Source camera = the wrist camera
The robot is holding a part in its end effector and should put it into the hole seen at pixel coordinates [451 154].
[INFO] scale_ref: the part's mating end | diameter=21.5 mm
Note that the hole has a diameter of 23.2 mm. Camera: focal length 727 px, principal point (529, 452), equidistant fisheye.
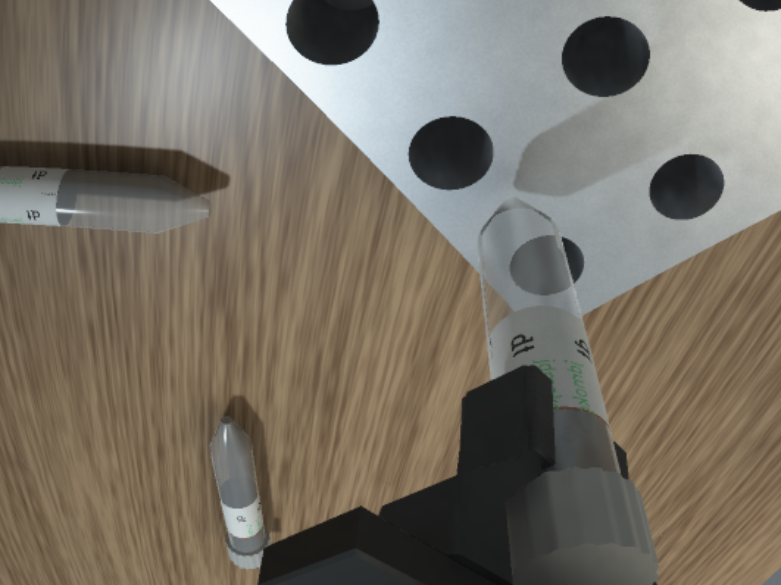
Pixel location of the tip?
(511, 204)

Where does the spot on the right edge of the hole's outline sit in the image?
(493, 148)

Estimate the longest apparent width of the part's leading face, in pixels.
20 px

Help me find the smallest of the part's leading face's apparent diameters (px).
16 px

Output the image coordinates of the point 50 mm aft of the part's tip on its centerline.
(533, 320)

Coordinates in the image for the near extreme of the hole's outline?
(445, 116)

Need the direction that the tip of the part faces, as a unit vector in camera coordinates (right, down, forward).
[-0.11, -0.77, 0.62]

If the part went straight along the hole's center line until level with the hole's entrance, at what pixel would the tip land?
(509, 190)

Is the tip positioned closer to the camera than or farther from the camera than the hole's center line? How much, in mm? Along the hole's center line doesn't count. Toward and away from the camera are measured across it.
farther, 14.3 mm

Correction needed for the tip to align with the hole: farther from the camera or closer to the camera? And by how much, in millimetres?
closer, 14.3 mm

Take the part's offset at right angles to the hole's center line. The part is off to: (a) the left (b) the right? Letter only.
b

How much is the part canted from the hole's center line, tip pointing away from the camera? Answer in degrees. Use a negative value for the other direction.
0
